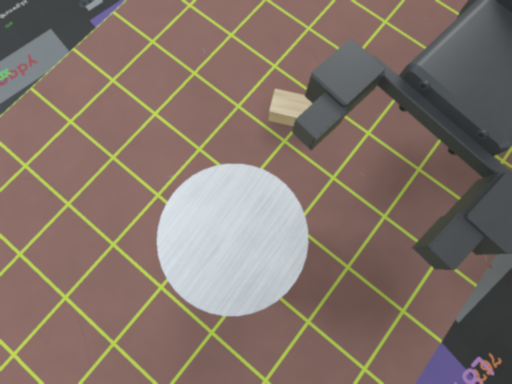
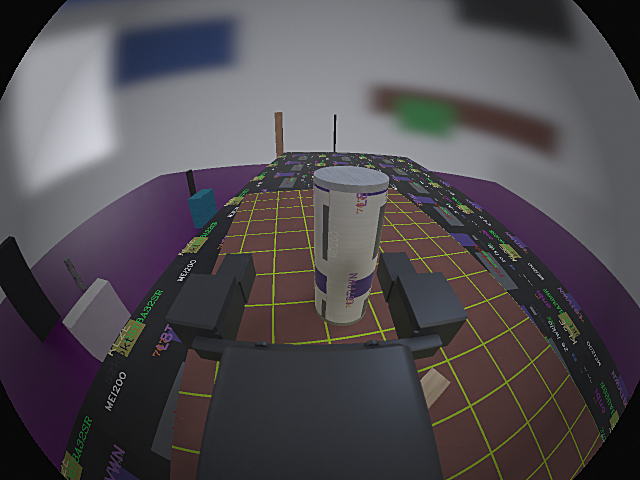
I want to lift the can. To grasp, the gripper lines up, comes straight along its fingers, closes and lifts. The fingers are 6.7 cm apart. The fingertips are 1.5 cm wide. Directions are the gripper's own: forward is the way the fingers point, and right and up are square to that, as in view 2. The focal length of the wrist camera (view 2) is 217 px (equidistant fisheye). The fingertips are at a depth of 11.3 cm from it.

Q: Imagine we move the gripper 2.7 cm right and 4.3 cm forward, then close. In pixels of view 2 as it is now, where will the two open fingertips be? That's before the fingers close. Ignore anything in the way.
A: (306, 225) and (399, 225)

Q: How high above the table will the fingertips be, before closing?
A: 10.1 cm

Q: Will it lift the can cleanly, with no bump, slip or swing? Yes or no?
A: No

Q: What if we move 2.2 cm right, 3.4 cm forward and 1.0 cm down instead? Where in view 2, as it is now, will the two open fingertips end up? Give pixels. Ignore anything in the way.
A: (299, 245) and (394, 244)

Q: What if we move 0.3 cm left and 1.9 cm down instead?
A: (254, 289) and (367, 288)

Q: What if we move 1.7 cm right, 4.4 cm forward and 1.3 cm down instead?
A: (292, 241) and (382, 240)

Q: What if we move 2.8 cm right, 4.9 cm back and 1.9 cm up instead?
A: (298, 316) and (482, 299)

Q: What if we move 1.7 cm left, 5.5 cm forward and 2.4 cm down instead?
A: (254, 245) and (337, 245)

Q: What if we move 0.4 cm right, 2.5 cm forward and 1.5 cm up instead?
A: (266, 217) and (377, 217)

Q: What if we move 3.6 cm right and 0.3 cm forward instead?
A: (320, 260) and (432, 257)
